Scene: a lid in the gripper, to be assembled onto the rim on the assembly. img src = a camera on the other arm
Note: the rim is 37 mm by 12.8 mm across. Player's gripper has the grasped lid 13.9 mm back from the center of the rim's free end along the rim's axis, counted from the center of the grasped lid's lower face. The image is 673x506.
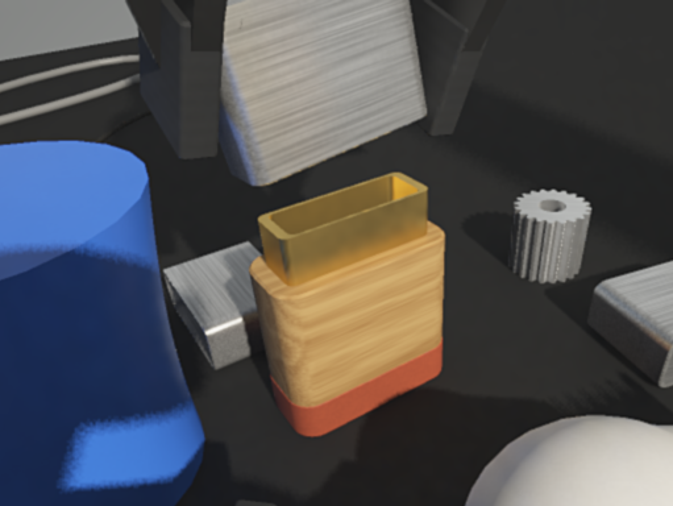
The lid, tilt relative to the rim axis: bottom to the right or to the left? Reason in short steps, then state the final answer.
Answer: Bottom at x=331, y=142
20 mm back along its center line: x=303, y=36
If it were straight, that would be at x=320, y=34
The difference has a component of 17.5 px to the left
At about 5.54 px/mm, that's 17.5 / 5.54 = 3.2 mm
Its top leans asin(3.2 / 20) = 9° that way, so its bottom points to the right
=> right
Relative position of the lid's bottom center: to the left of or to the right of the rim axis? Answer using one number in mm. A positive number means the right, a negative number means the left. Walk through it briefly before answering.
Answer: Bottom at x=331, y=142, rim at x=345, y=203
Gap along the axis ≈ 13.9 mm
Pushed straight on, it lands at x=337, y=206
Its miss has a component of 8.5 px to the left
Scale that way ≈ 4.63 px/mm
Offset = 8.5 / 4.63 = 1.8 mm
=> -1.8
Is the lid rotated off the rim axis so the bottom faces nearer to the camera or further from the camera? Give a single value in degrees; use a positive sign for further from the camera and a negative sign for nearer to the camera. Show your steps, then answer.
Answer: Bottom at x=331, y=142
20 mm back along its center line: x=303, y=36
If it were straight, that would be at x=320, y=34
The difference has a component of 1.3 px further from the camera
At about 1.17 px/mm, that's 1.3 / 1.17 = 1.1 mm
Its top leans asin(1.1 / 20) = 3° that way, so its bottom points nearer to the camera
=> -3
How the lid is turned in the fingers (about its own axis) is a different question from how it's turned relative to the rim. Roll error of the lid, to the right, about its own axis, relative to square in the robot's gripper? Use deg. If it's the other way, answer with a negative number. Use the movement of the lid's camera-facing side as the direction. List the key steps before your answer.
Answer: Across its bottom, its midline runs from x=241, y=180 to x=410, y=109
Square in the fingers, that would run from x=242, y=181 to x=409, y=109
So it's rolled about 2° to the left
=> -2
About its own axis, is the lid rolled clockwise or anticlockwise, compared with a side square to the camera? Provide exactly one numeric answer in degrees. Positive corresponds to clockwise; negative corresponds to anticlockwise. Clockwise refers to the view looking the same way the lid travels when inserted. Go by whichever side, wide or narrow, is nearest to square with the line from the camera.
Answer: -25
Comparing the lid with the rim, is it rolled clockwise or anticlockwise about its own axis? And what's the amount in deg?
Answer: 0°
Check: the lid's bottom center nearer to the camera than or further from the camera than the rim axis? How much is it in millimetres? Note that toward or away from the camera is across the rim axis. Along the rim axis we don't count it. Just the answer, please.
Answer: 1.2 mm nearer
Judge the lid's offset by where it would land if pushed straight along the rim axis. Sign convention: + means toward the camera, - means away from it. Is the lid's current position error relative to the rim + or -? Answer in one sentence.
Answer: The error is +.
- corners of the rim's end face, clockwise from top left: x=255, y=217, x=397, y=171, x=431, y=189, x=281, y=241
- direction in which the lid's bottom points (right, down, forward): [0.22, 0.81, 0.55]
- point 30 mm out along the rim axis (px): x=332, y=55
